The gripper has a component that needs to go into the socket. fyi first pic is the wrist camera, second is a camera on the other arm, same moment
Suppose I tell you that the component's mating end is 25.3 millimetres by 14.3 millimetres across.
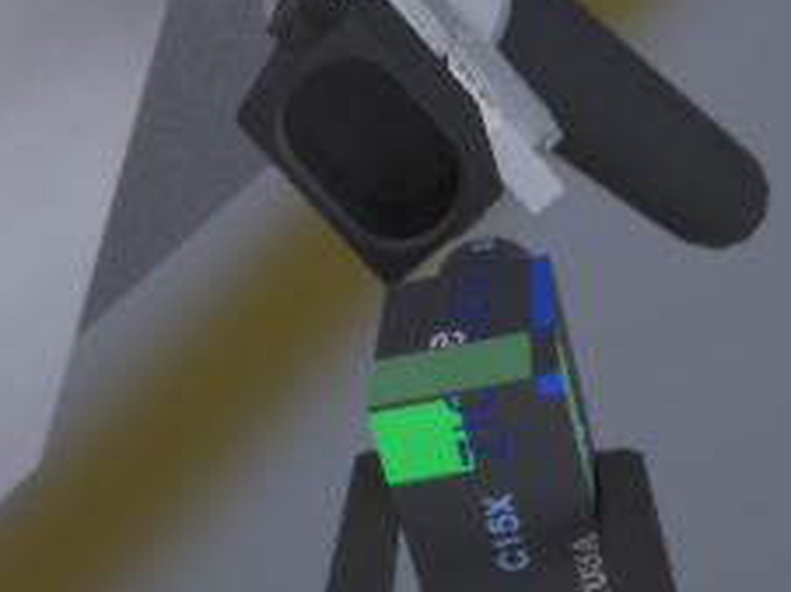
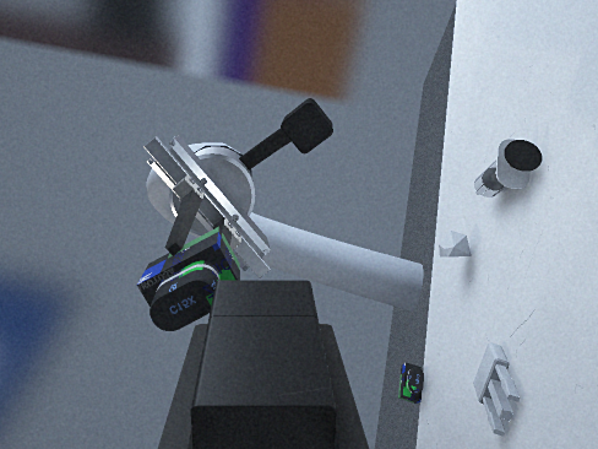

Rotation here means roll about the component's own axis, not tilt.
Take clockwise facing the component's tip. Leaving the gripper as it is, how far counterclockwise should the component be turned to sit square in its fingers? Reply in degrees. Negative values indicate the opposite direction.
12.0
